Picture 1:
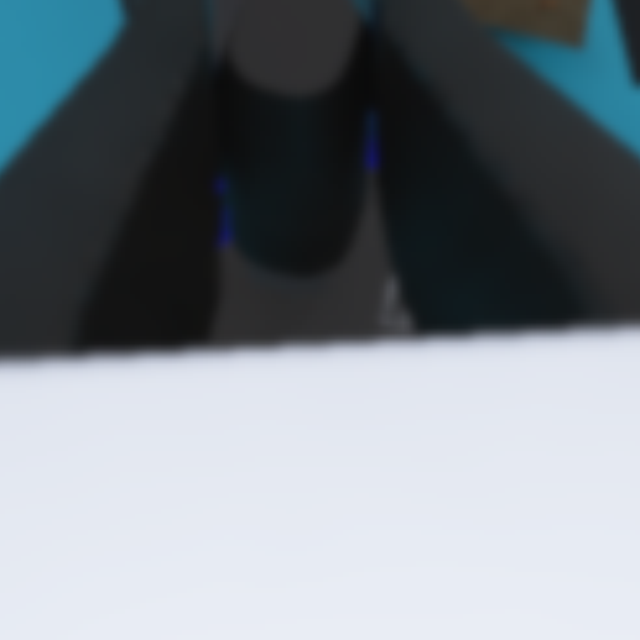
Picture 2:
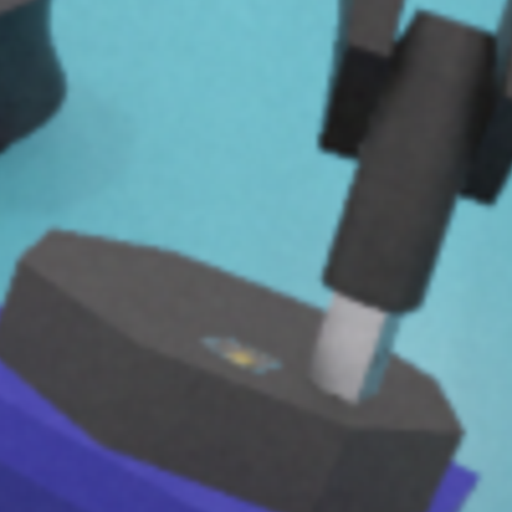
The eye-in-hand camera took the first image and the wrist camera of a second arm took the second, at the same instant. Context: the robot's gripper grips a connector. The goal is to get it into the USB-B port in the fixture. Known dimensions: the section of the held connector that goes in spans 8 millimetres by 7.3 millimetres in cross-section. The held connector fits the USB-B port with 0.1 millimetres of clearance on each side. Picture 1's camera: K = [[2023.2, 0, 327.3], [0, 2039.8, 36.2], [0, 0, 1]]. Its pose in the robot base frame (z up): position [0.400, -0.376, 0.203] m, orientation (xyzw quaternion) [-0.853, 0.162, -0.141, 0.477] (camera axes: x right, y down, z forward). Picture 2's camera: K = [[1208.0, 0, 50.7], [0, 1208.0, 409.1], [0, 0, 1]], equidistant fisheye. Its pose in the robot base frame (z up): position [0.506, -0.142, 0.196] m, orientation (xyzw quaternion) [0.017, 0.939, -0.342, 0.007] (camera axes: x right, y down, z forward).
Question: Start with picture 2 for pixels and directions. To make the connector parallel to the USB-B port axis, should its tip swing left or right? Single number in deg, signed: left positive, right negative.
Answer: 4

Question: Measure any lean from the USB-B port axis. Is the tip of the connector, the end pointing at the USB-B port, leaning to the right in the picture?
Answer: Yes

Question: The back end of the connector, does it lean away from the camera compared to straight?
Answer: No

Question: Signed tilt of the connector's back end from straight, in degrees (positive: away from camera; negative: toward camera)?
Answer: -2°

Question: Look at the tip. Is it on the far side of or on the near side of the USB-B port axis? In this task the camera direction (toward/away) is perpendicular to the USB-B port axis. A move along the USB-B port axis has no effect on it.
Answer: Near side
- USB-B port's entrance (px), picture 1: (434, 287)
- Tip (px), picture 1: (298, 257)
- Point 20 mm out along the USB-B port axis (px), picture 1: (429, 214)
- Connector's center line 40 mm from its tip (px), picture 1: (295, 69)
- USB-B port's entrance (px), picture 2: (240, 353)
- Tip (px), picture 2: (339, 388)
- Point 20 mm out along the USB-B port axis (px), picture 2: (299, 206)
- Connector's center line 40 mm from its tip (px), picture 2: (441, 72)
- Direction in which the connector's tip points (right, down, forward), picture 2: [-0.24, 0.90, 0.35]
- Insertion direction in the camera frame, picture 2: [-0.33, 0.88, 0.34]
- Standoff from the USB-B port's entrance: 1.7 mm
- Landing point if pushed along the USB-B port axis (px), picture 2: (333, 400)
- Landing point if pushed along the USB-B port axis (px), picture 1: (300, 262)

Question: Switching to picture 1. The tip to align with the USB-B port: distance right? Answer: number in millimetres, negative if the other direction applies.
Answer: 12.4
